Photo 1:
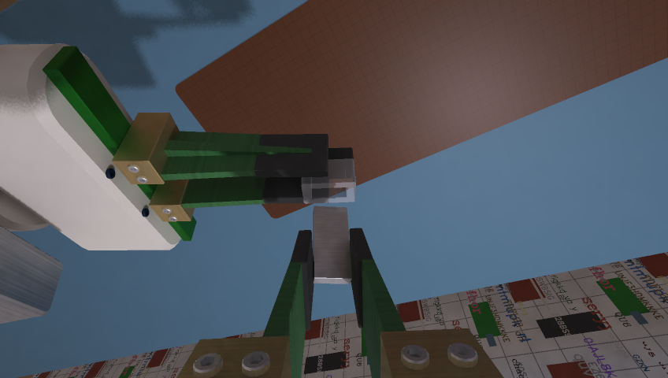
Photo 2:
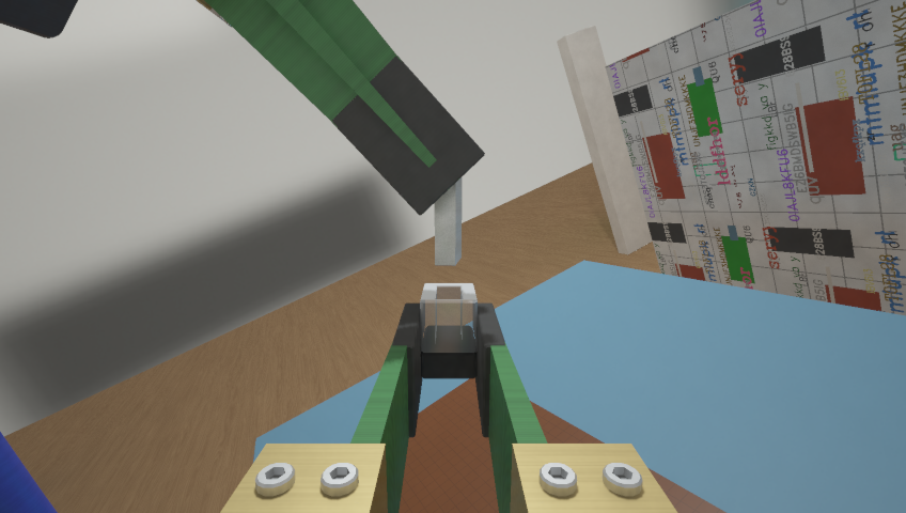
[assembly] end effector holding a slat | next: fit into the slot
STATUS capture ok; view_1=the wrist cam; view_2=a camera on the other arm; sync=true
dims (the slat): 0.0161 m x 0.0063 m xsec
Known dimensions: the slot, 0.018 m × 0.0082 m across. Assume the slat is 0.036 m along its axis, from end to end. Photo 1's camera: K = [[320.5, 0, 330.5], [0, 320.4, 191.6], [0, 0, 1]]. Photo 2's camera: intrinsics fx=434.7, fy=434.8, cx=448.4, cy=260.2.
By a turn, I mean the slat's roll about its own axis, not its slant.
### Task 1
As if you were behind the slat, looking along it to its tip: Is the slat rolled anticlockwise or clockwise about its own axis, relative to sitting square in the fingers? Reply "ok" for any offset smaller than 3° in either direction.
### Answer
Clockwise

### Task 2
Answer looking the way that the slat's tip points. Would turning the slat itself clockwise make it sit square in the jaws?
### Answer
No

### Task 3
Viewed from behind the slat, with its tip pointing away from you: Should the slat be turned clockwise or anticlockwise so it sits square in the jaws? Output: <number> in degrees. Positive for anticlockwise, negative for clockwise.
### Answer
8
